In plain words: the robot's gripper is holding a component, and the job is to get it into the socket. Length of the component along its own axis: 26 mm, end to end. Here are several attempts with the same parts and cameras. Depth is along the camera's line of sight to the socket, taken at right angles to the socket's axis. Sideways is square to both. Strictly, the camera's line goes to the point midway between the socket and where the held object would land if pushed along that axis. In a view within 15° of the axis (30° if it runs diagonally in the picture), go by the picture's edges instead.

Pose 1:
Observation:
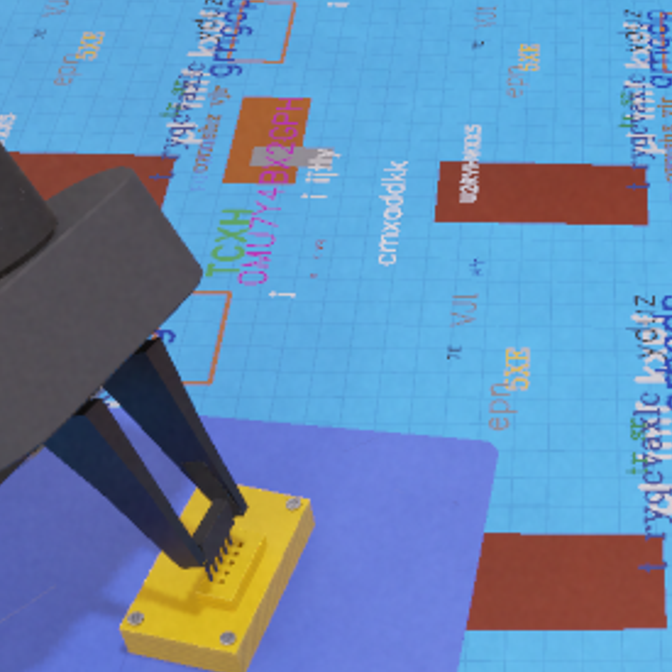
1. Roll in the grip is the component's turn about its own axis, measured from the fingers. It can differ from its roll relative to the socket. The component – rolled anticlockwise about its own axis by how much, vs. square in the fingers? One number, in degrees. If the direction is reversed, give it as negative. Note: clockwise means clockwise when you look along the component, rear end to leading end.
8.5

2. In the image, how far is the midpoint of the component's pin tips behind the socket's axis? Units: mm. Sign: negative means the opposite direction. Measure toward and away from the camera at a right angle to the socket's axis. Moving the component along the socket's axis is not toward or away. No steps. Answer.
-4.2

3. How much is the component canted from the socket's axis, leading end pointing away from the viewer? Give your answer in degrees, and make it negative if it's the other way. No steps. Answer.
-6.5

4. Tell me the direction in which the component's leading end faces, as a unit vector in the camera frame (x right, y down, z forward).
[-0.01, 0.72, 0.70]

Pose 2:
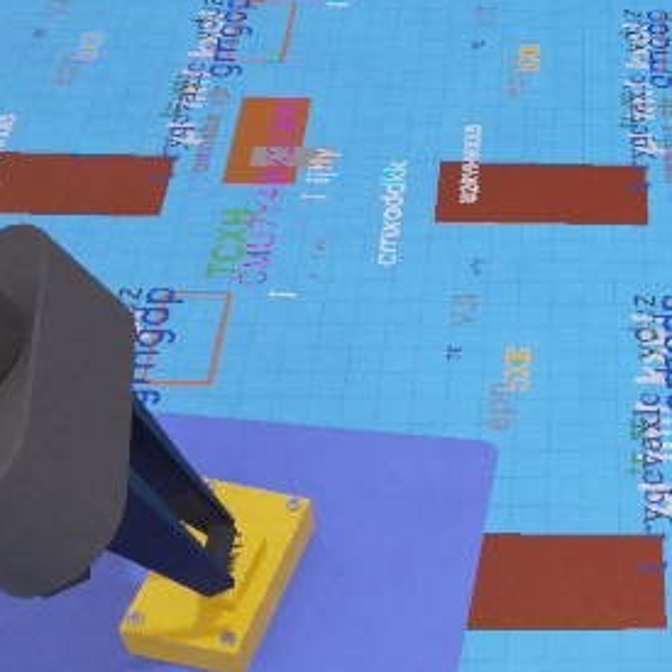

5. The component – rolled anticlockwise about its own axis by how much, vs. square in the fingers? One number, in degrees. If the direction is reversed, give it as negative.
-28.0

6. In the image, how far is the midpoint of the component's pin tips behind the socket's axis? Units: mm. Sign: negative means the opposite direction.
-5.5

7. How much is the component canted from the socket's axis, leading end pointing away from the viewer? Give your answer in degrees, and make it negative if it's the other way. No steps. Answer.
29.0

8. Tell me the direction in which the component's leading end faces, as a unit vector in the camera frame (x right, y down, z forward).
[0.08, 0.10, 0.99]

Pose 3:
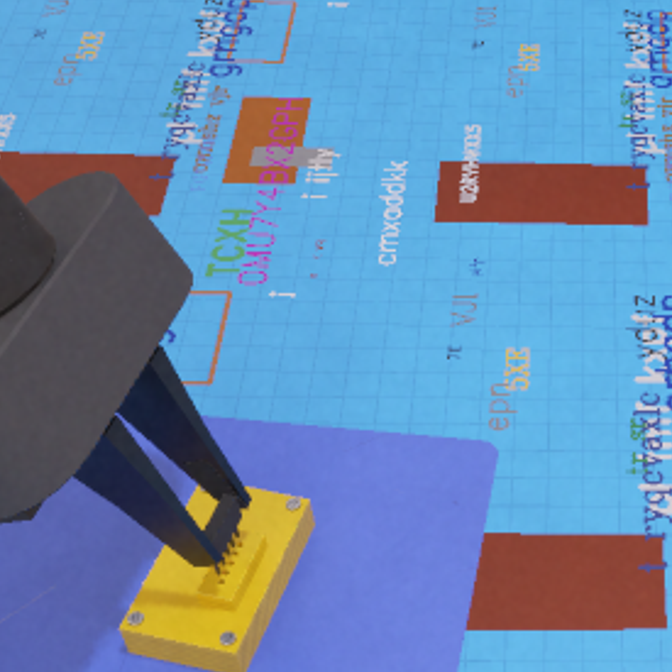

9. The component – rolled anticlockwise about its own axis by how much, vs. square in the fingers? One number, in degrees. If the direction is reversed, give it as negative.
0.0

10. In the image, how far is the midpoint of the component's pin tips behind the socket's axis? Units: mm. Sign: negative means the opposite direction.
0.0

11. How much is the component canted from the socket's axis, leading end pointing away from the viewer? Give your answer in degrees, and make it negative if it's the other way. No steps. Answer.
0.0

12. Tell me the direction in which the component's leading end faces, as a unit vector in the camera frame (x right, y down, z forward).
[-0.06, 0.64, 0.77]

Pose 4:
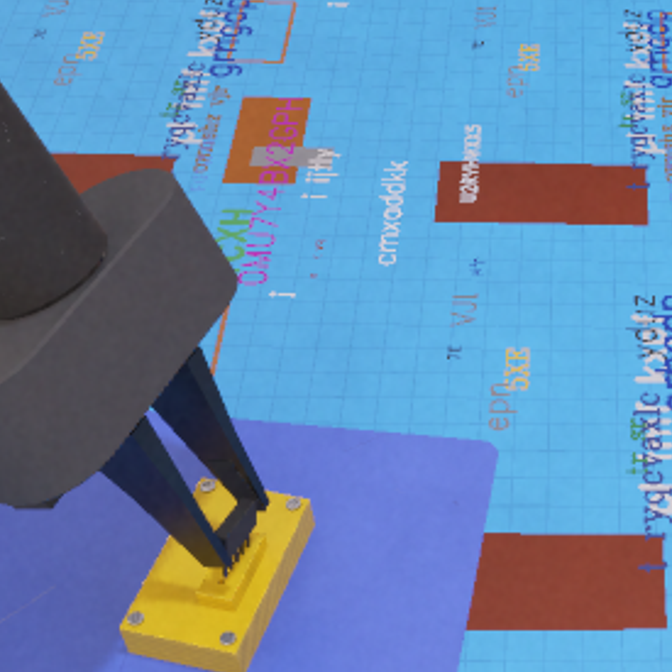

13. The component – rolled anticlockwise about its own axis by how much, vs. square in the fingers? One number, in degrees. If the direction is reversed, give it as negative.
2.1

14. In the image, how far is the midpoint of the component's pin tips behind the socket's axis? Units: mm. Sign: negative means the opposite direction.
-1.9

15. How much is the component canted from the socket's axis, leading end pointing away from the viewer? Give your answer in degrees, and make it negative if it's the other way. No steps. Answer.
-7.5

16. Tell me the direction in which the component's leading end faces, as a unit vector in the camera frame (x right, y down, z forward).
[-0.15, 0.76, 0.63]

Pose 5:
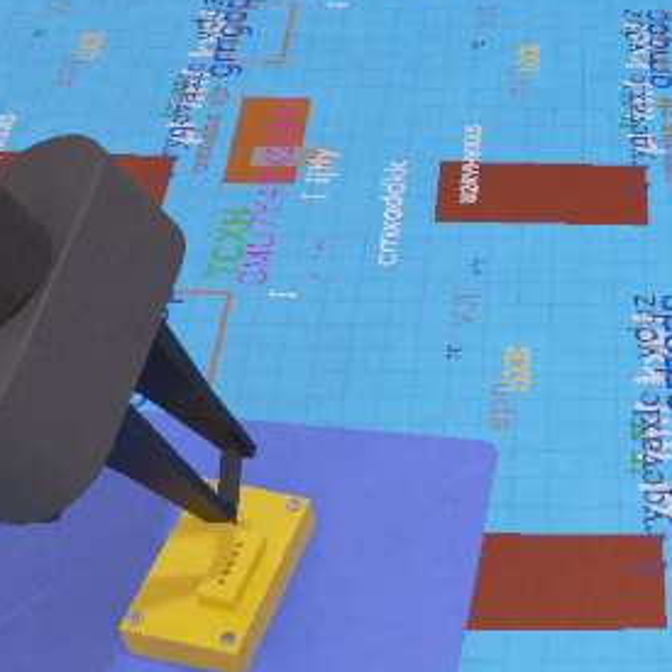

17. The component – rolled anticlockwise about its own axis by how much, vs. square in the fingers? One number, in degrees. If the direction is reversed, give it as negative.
12.2

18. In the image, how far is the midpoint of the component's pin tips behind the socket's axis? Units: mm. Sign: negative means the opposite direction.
11.7

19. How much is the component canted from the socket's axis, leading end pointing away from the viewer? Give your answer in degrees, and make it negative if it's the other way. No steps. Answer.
10.8

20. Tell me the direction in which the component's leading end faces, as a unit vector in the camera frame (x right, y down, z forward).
[-0.10, 0.48, 0.87]

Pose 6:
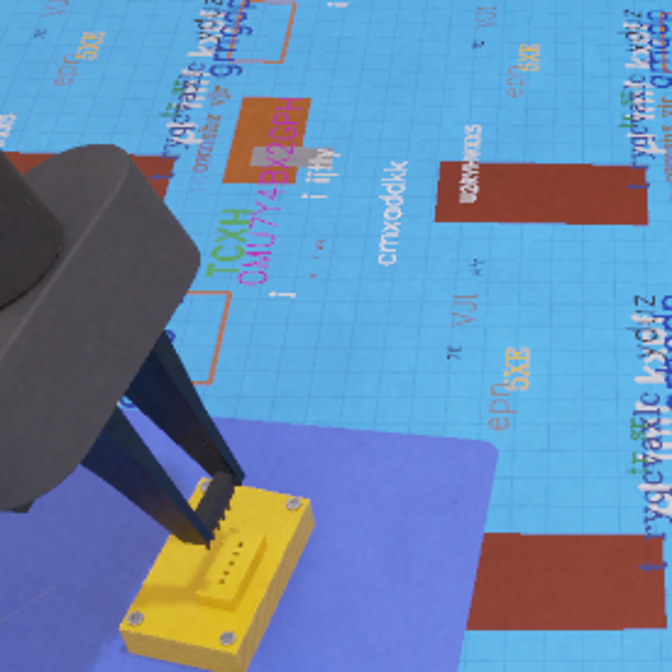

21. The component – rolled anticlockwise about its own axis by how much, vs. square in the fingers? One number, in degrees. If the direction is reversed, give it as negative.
0.0

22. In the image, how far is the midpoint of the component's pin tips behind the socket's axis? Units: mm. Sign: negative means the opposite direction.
6.8

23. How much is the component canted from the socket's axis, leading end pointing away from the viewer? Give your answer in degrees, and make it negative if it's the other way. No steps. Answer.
7.4

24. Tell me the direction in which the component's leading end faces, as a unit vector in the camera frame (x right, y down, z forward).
[-0.13, 0.55, 0.83]

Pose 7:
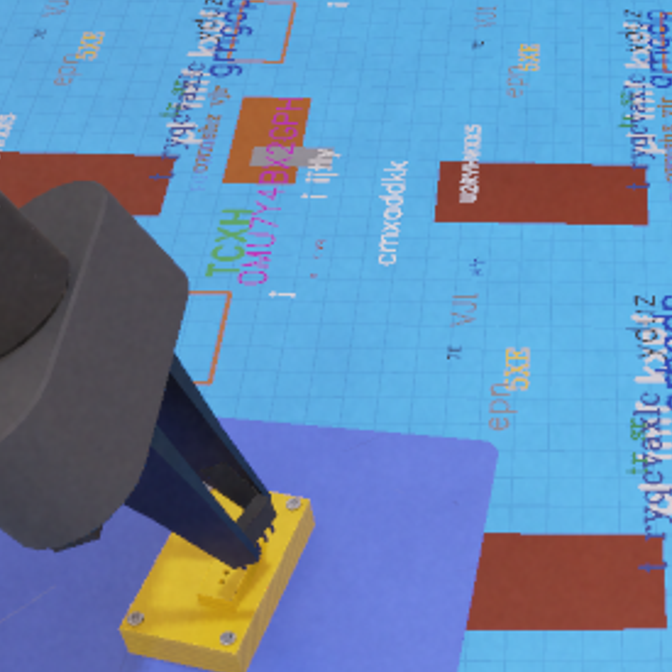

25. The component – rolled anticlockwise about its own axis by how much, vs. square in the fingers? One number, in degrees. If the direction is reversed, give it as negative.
-29.4

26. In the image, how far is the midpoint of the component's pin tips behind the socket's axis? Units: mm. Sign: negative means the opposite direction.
-9.4

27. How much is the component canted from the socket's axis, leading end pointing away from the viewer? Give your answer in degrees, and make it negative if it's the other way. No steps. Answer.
5.9

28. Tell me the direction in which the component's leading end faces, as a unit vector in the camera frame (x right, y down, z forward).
[-0.02, 0.54, 0.84]

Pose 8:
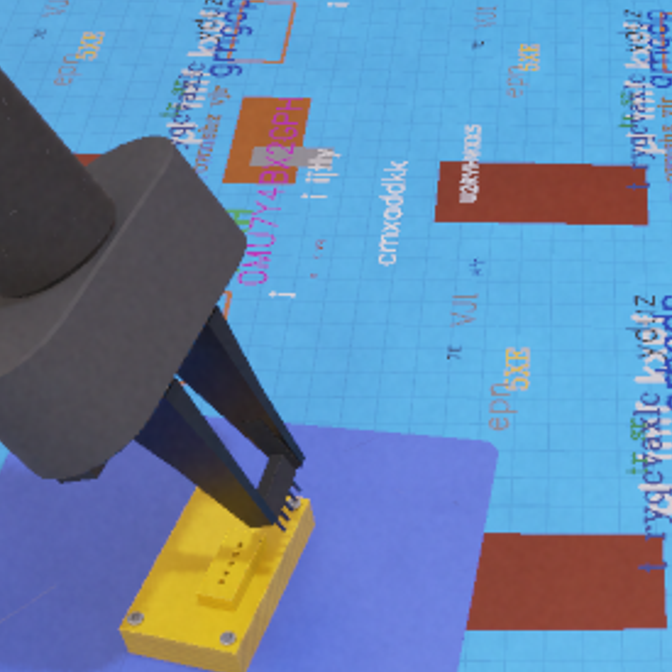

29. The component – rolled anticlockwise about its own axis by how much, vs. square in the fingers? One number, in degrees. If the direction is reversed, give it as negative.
-0.9

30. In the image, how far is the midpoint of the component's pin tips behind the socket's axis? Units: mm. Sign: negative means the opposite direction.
11.1

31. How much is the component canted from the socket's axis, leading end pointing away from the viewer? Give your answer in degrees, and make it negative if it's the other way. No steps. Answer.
1.3

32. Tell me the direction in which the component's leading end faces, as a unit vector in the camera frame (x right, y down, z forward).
[0.20, 0.52, 0.83]
